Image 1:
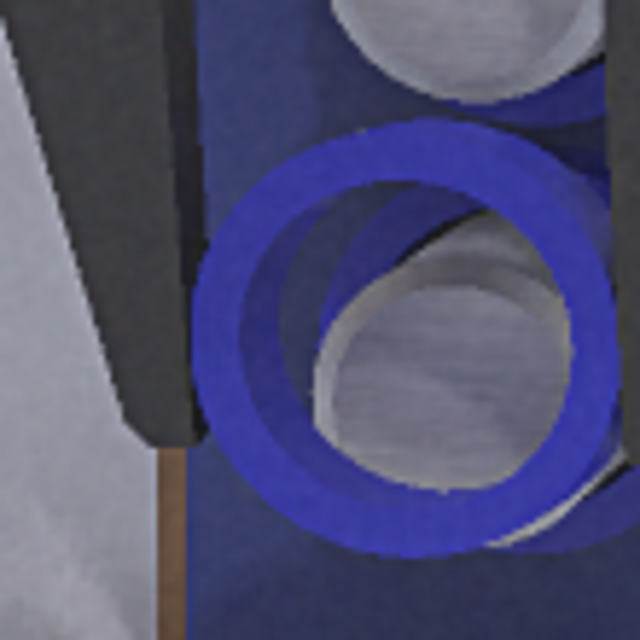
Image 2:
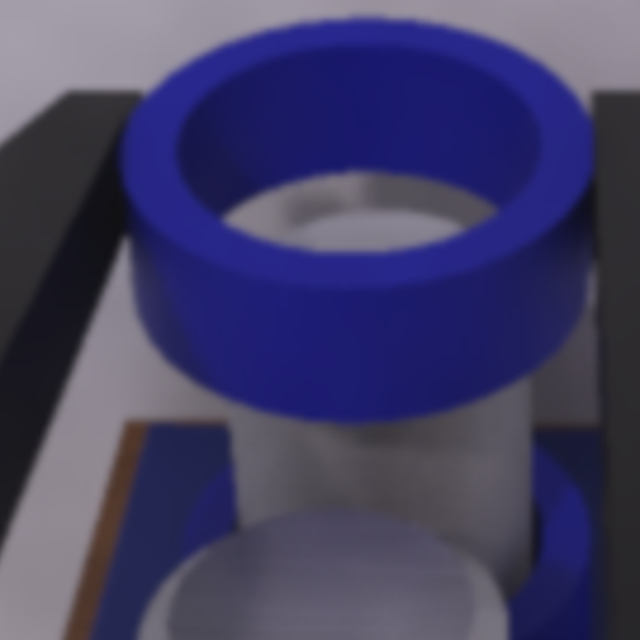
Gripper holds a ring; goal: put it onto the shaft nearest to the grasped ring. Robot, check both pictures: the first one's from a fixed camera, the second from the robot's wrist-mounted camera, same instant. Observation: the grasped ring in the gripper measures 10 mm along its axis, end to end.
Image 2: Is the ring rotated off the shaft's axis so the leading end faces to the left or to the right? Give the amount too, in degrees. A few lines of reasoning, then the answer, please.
Leading end at [363, 275]
10 mm back along its center line: [359, 143]
If it were straight, that would be at [355, 138]
The difference has a component of 3.6 px to the right
At about 16.65 px/mm, that's 3.6 / 16.65 = 0.2 mm
Its tail end leans asin(0.2 / 10) = 1° that way, so its leading end points to the left
=> left, 1 deg
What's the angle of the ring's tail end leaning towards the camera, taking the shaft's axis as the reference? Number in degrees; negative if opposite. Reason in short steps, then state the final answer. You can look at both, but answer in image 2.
If it were straight, the ring would be seen about 55° from end-on
It's seen about 52° from end-on
Its tail end leans 55 - 52 = 3° nearer to the camera, so its leading end points further from the camera
=> 3
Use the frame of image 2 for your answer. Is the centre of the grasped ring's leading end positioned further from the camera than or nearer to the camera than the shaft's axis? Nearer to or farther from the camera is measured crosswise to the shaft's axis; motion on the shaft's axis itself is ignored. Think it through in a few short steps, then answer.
Image 2: leading end at [363, 275], shaft at [374, 280]
Image 1: leading end at [442, 329], shaft at [456, 408]
Let g be the gap along the axis, d the offset away from image 2's camera, and s the offset to the right in image 2
s ≈ -0.7 mm
In image 2 it looks 0.4 mm out along the axis: 0.82 g + 0.57 d = 0.4
In image 1 it looks -4.7 mm across the axis (down is positive): 0.83 d - 0.56 s = -4.7
Solving: g = 4.8 mm, d = -6.1 mm
=> nearer
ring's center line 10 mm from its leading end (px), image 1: [406, 344]
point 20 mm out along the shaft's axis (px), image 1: [392, 457]
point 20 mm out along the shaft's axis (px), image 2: [360, 13]
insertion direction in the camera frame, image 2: [0.01, 0.87, 0.50]
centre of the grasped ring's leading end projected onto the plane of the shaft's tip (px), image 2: [366, 337]
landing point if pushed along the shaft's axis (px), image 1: [457, 318]
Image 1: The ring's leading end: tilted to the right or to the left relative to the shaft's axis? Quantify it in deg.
right, 1 deg
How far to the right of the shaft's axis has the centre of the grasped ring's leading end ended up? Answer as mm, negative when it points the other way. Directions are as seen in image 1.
0.4
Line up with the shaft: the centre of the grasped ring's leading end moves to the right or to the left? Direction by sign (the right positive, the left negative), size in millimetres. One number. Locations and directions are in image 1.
-0.4
